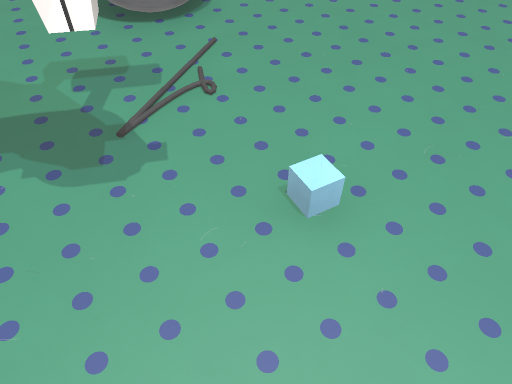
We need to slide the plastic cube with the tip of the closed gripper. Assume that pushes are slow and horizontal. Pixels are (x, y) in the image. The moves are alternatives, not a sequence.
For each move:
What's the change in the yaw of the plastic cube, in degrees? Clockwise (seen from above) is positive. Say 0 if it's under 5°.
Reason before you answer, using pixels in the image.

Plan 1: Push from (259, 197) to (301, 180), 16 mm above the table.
Center of mass: (314, 185)
Looking along the push, its line passes 5 mm left of the center of mass.
Pushing on the left turns it clockwise.
Answer: 17

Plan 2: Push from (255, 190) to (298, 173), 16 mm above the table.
Center of mass: (314, 185)
Looking along the push, its line passes 12 mm left of the center of mass.
Pushing on the left turns it clockwise.
Answer: 17

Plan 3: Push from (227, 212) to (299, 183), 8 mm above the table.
Center of mass: (314, 185)
Looking along the push, its line passes 10 mm left of the center of mass.
Pushing on the left turns it clockwise.
Answer: 17
